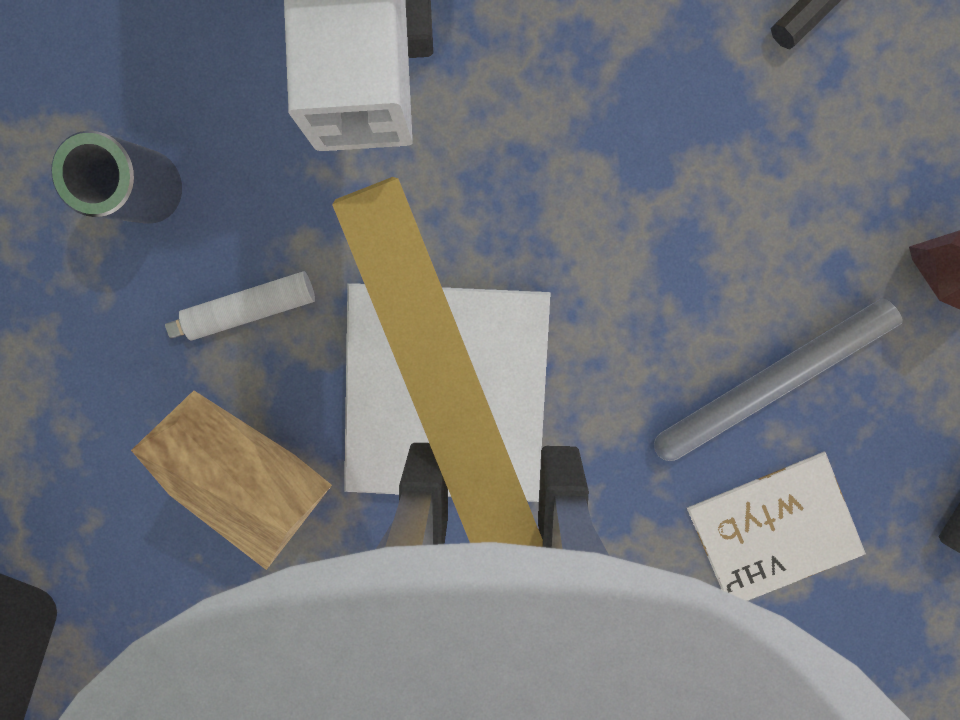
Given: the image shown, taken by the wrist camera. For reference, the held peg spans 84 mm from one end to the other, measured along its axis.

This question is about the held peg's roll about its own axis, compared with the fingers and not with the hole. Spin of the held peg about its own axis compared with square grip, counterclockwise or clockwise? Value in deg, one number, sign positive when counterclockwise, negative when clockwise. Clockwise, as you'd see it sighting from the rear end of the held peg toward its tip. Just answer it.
-4
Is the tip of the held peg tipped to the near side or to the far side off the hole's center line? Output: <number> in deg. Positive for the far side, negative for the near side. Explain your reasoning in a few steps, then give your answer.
If it were straight, the held peg would be seen about 73° from end-on
It's seen about 78° from end-on
Its rear end leans 78 - 73 = 5° to the far side, so its tip points to the near side
=> -5
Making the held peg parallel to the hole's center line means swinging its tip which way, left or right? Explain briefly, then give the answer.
Tip at [368, 193]
50 mm back along its center line: [480, 472]
If it were straight, that would be at [382, 501]
The difference has a component of 100.9 px right
At about 6.08 px/mm, that's 100.9 / 6.08 = 16.6 mm
Its rear end leans asin(16.6 / 50) = 19° that way, so its tip points left
=> right
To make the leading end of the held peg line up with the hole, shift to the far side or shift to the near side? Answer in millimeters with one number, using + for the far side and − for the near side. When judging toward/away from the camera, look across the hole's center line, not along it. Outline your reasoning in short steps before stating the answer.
Tip at [368, 193], hole at [354, 129]
Gap along the axis ≈ 5.4 mm
Pushed straight in, it lands at [366, 161]
Its miss has a component of 32.1 px to the far side
Scale that way ≈ 2.45 px/mm
Offset = 32.1 / 2.45 = 13.1 mm
=> -13.1
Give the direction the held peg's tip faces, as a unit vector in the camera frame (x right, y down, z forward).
[-0.37, -0.93, -0.07]
